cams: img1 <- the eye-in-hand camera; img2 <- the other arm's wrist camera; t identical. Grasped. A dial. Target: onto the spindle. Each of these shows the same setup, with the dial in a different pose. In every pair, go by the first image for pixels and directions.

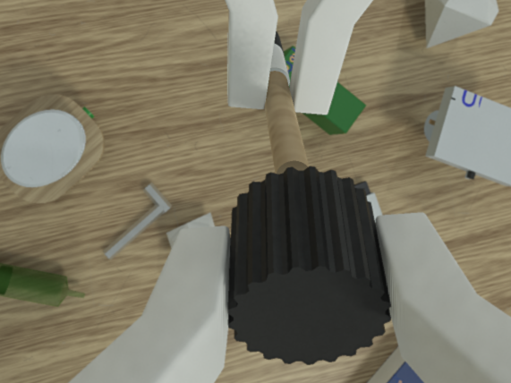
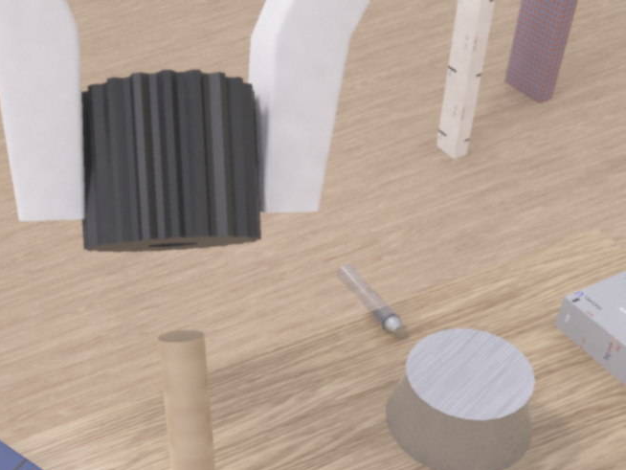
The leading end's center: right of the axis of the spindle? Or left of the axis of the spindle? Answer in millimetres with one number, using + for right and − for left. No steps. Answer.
0.0

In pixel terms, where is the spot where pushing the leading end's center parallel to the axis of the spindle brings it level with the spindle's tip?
(293, 175)

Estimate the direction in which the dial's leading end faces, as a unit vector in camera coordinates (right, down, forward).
[-0.02, -0.58, 0.81]

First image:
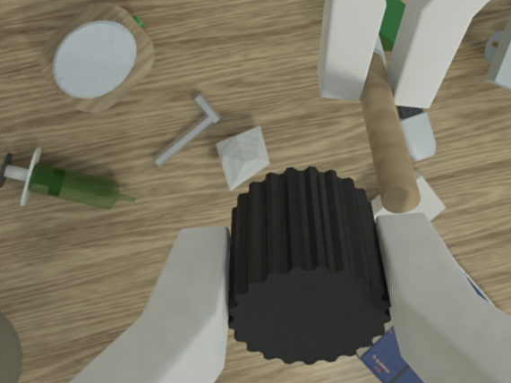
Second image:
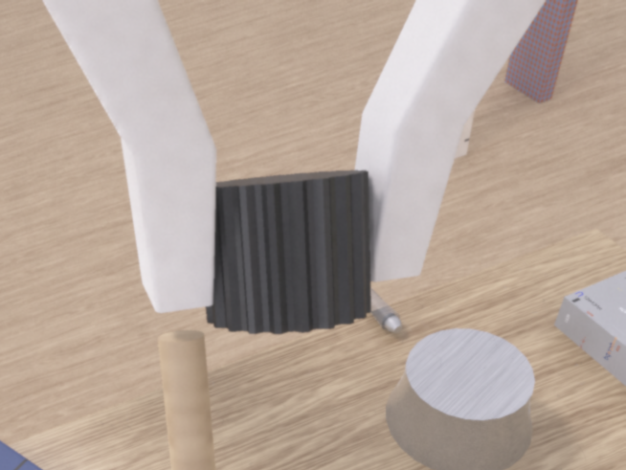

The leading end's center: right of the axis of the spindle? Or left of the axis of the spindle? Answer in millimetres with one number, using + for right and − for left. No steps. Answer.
-16.2

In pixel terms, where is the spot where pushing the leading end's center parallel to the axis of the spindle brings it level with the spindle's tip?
(301, 215)

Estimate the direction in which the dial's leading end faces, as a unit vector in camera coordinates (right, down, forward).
[-0.02, -0.58, 0.81]
